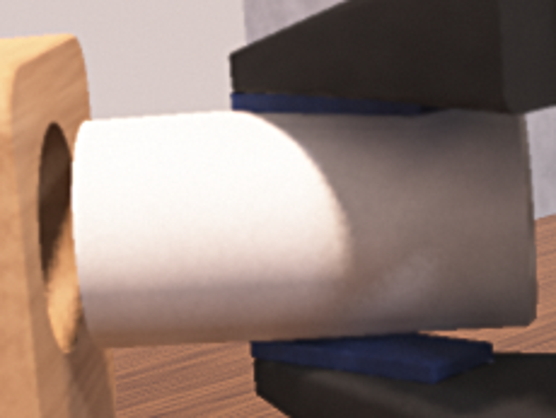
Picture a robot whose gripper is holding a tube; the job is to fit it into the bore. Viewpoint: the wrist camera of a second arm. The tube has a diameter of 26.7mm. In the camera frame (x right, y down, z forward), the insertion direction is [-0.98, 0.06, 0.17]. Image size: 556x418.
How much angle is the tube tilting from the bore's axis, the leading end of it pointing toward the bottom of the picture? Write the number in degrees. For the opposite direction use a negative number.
0
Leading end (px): x=94, y=235
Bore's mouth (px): x=62, y=237
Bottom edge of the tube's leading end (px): x=101, y=348
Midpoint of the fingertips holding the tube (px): x=270, y=218
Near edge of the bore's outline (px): x=38, y=238
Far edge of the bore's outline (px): x=82, y=236
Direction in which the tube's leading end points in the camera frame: [-0.98, 0.06, 0.17]
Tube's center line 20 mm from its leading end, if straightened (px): x=264, y=224
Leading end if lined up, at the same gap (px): x=94, y=235
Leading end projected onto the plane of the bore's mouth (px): x=61, y=237
